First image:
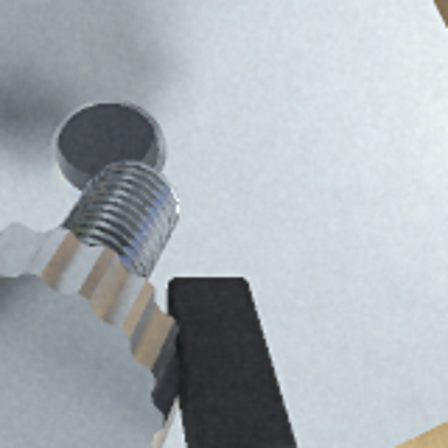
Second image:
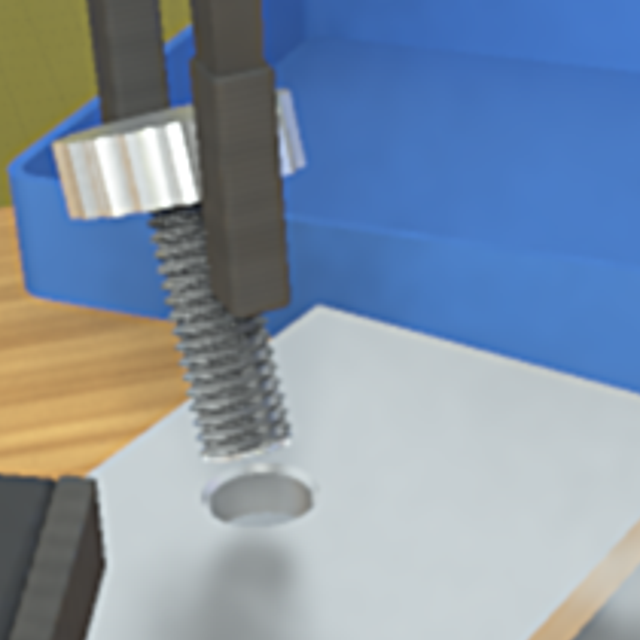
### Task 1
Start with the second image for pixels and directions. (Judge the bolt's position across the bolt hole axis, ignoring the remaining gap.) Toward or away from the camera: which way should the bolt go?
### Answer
Away from the camera
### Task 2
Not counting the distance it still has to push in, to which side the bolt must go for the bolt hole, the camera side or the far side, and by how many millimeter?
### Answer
To the far side, 3 mm.
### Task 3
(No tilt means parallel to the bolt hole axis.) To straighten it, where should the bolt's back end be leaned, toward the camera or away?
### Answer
It should be leaned toward the camera.
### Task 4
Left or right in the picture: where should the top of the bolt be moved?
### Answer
Right
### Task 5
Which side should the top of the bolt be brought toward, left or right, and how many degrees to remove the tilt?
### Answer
Right, 9°
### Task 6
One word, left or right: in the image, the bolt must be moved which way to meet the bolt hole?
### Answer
right
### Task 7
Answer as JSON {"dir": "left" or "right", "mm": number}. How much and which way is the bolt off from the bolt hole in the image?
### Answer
{"dir": "left", "mm": 1}
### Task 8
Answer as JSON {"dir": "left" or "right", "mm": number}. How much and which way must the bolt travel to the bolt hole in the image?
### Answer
{"dir": "right", "mm": 1}
